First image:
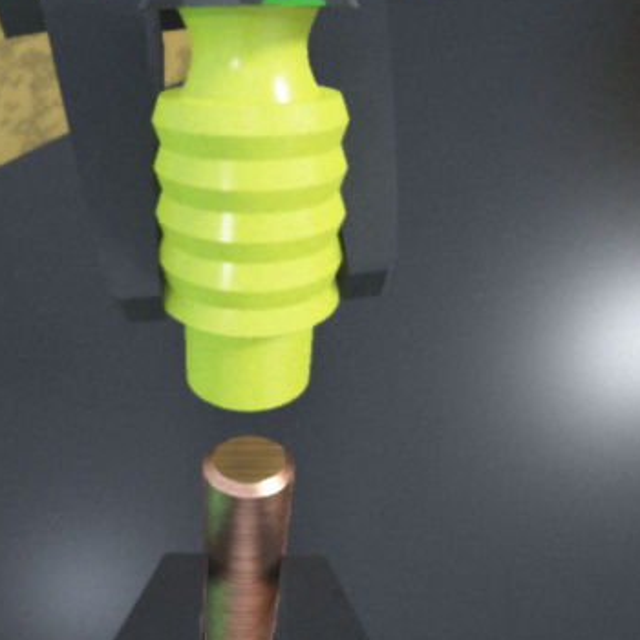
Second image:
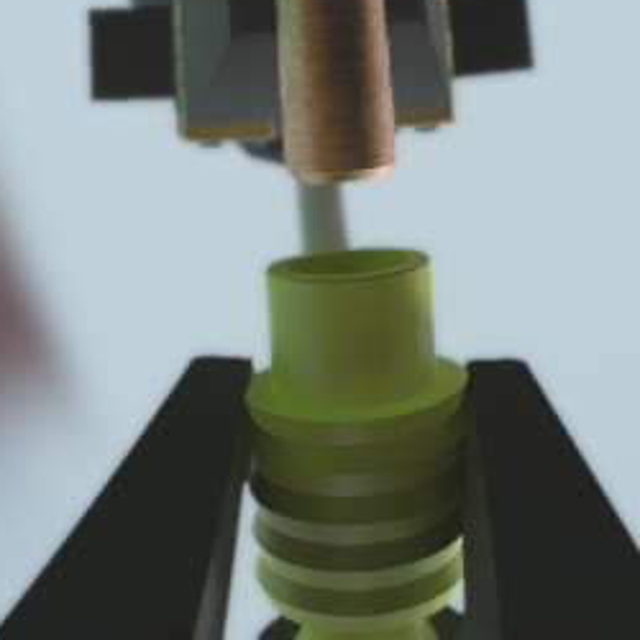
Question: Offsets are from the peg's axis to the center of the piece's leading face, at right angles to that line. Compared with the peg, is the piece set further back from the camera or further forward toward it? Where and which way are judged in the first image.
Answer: Further back
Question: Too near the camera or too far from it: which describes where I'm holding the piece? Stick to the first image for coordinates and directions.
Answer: Too far from it.
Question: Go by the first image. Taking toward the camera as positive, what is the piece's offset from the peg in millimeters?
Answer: -8.7 mm
